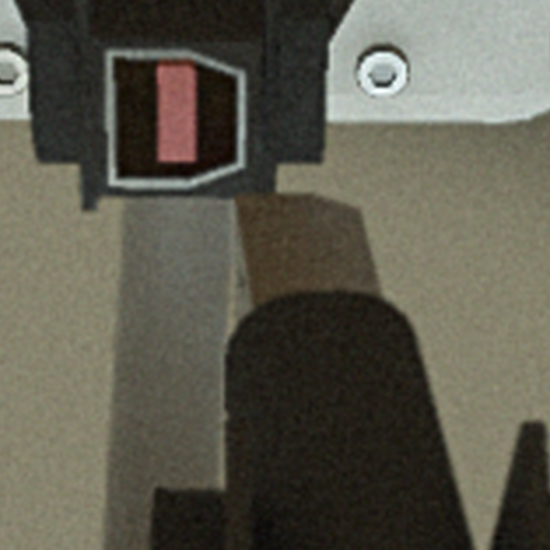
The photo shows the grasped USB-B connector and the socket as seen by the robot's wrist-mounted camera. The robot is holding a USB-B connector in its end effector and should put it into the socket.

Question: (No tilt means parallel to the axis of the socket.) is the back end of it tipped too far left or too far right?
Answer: right
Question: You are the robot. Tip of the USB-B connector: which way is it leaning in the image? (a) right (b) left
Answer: b
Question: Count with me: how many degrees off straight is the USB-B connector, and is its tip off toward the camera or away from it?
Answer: 5 degrees, toward the camera.
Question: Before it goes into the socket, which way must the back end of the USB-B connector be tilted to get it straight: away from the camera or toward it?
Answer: The back end must be tilted 5° toward the camera.
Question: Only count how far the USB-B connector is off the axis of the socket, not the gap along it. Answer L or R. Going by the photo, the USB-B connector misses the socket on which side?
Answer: R
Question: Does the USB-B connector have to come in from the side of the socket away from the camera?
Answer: Yes
